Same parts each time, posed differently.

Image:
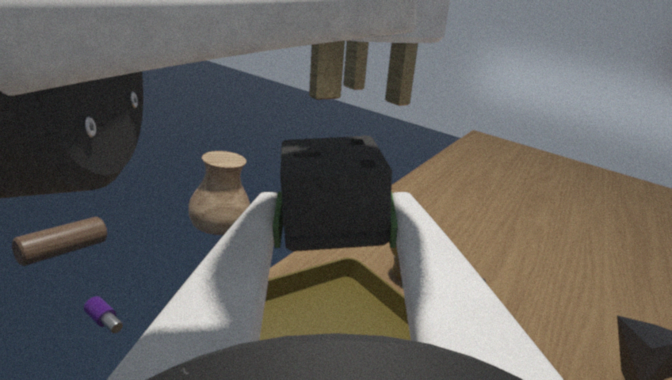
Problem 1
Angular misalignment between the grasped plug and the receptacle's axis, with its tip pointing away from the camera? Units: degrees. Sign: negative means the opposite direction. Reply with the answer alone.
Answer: 0
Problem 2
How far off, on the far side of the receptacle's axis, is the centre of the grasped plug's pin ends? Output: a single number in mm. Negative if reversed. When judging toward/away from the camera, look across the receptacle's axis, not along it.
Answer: -3
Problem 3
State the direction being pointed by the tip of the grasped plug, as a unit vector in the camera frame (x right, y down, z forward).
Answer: [-0.07, 0.92, 0.39]
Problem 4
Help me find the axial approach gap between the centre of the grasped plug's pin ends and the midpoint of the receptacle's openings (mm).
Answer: 18

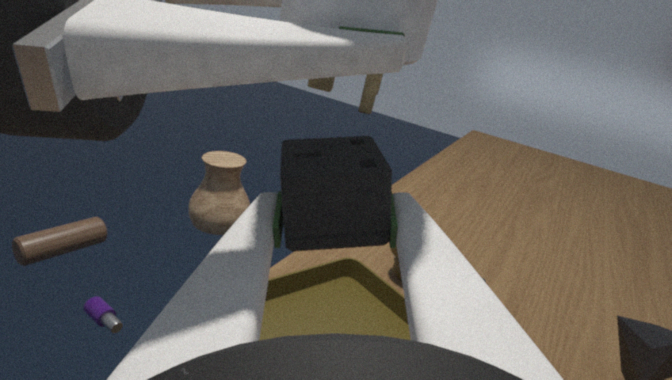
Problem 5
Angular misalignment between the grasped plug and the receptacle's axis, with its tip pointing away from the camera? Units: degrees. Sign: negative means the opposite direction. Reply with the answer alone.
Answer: 7
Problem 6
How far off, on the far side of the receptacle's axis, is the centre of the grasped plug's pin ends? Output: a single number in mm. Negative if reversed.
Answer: 19
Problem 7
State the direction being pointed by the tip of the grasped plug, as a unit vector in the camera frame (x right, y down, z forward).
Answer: [-0.19, 0.85, 0.49]
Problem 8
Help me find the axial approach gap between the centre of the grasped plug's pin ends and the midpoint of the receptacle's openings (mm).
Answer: 15

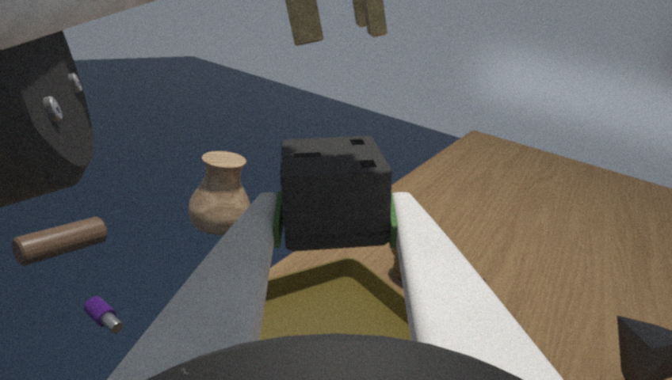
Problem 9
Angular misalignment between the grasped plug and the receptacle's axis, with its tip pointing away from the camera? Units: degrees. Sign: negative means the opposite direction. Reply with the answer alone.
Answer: 4
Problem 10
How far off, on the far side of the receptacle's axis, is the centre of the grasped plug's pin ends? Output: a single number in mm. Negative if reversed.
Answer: -3
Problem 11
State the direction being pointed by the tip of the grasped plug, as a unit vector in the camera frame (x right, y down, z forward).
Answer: [0.18, 0.88, 0.44]
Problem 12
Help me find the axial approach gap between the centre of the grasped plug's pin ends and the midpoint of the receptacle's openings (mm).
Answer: 34

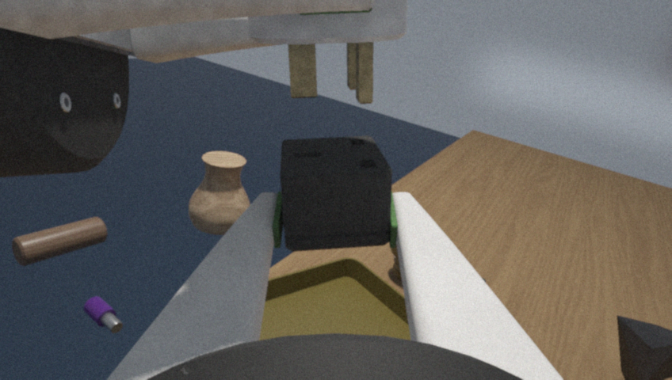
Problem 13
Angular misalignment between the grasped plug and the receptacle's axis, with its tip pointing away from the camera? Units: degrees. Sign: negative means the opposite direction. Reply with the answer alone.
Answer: 0
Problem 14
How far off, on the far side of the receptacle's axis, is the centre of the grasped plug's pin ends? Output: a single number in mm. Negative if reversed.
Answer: 7
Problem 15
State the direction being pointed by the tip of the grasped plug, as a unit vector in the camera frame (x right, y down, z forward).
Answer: [0.02, 0.92, 0.39]
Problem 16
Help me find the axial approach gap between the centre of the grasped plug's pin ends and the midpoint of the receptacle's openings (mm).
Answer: 16

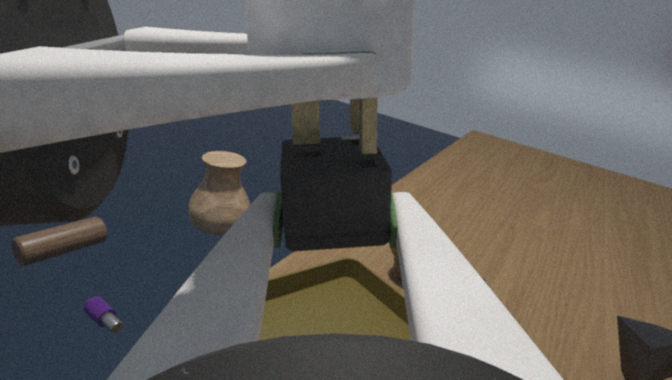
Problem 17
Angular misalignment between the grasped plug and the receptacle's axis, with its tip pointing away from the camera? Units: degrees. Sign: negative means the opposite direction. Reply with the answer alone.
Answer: 0
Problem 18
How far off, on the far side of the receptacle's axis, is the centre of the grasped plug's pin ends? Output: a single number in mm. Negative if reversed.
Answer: 0
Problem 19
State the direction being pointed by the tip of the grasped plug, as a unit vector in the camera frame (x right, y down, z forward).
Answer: [0.02, 0.92, 0.39]
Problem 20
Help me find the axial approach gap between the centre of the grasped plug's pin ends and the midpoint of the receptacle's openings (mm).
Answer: 4

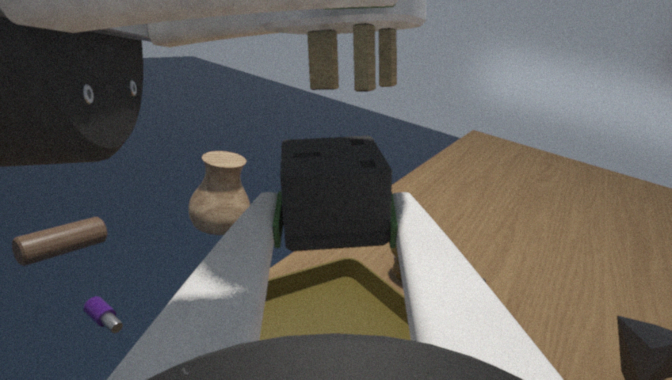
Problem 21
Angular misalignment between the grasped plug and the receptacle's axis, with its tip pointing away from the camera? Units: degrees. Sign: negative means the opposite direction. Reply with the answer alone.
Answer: -7
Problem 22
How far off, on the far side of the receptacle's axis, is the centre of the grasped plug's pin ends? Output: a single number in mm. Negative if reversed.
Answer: 5
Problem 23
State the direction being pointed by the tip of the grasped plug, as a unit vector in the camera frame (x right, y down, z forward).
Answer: [0.04, 0.96, 0.27]
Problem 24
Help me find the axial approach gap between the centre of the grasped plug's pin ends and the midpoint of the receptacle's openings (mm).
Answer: 19

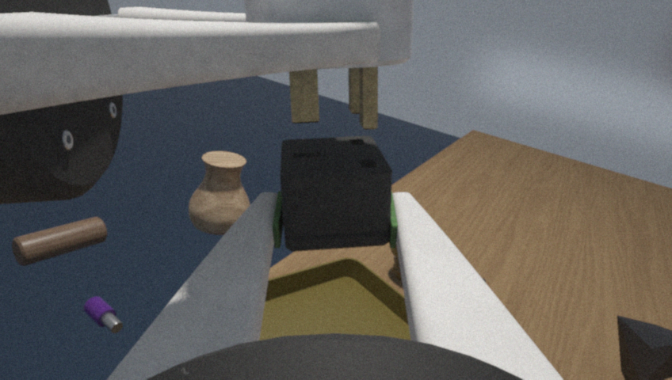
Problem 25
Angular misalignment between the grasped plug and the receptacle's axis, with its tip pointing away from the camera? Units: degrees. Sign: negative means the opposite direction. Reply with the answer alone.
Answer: -2
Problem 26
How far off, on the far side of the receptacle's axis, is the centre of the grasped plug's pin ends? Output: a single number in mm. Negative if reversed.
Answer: 0
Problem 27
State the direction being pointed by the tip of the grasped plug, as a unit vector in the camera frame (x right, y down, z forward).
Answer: [0.03, 0.93, 0.36]
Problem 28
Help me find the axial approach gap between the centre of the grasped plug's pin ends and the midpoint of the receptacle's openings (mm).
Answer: 10

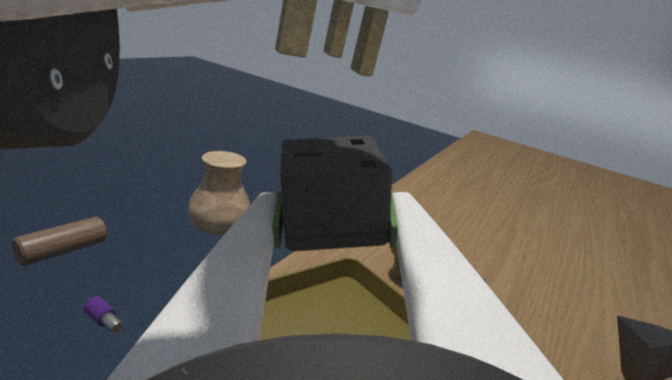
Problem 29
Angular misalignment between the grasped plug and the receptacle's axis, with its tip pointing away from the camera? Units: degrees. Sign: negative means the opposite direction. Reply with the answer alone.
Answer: 2
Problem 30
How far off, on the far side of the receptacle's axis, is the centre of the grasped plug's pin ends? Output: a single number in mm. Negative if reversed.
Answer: 0
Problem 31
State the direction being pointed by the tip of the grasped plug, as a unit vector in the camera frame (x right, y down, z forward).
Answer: [-0.22, 0.88, 0.41]
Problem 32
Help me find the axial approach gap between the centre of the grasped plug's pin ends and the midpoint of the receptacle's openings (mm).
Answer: 28
